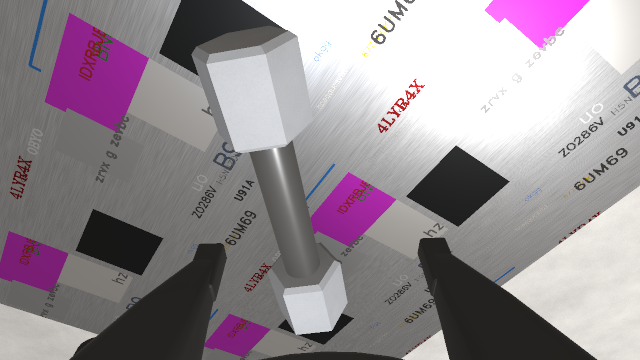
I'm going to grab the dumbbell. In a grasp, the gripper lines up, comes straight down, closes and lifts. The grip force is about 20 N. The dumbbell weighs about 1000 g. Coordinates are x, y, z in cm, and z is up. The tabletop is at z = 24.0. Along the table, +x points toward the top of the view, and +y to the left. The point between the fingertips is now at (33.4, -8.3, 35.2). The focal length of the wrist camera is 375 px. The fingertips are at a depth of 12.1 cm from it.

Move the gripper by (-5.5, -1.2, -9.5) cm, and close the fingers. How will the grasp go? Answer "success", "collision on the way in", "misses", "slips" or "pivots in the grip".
collision on the way in

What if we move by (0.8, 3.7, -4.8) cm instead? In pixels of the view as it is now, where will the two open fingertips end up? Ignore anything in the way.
(157, 155) and (305, 151)

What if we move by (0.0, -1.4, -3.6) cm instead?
(279, 187) and (433, 183)
